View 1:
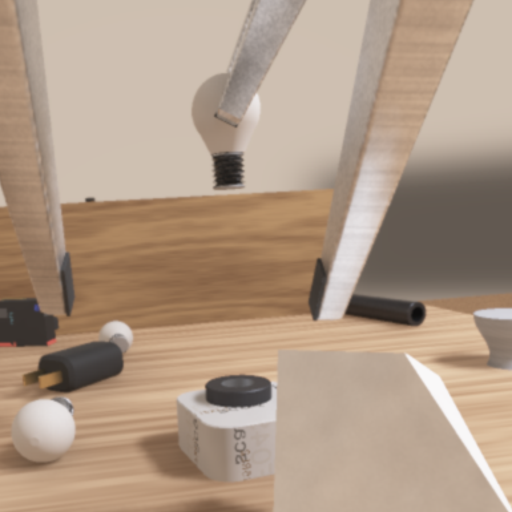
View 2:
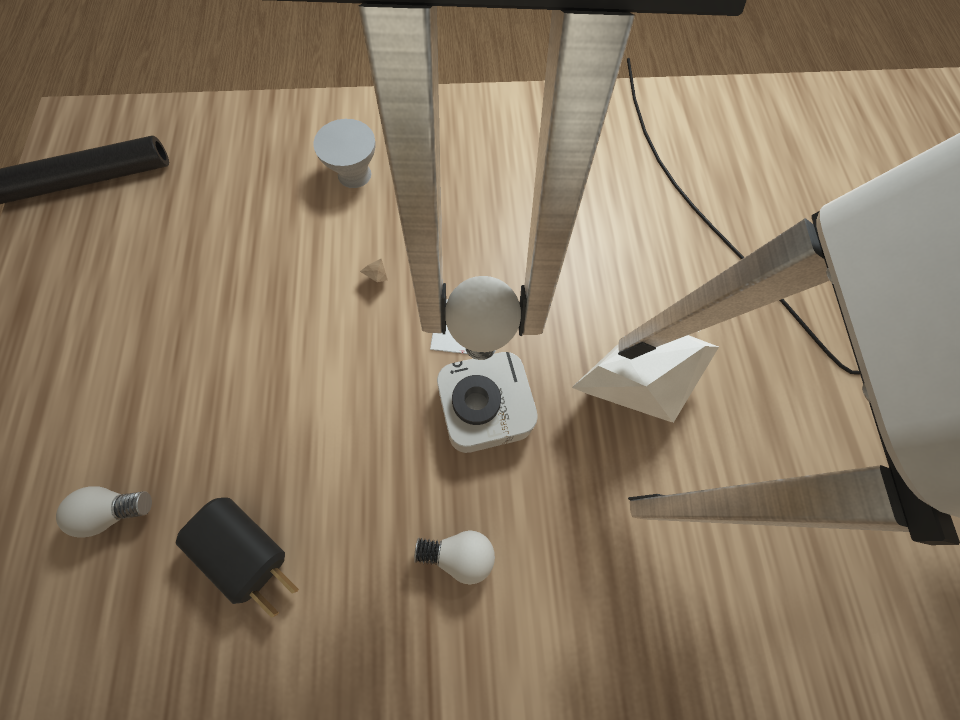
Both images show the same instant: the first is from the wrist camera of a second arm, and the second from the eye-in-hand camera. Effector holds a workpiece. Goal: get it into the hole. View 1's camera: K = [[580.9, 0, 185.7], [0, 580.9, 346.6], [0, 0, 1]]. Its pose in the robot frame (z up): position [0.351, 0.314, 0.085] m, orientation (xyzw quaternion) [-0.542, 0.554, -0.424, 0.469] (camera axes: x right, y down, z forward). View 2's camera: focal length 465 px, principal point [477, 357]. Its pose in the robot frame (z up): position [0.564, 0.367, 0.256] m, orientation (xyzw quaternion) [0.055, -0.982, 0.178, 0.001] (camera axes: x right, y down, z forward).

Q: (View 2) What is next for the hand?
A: It's lined up and straight, so guide it straight in.
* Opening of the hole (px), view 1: [238, 382]
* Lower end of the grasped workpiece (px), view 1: [229, 188]
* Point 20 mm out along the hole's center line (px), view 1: [235, 331]
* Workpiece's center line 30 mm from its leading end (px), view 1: [225, 99]
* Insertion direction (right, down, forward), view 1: [0.06, 0.98, 0.20]
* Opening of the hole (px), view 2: [476, 398]
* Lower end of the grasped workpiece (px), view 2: [480, 345]
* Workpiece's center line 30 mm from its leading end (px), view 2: [483, 309]
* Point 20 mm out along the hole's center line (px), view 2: [477, 386]
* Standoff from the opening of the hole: 72 mm
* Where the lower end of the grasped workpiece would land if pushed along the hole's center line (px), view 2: [476, 398]
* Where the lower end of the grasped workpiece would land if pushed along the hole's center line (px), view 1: [237, 382]
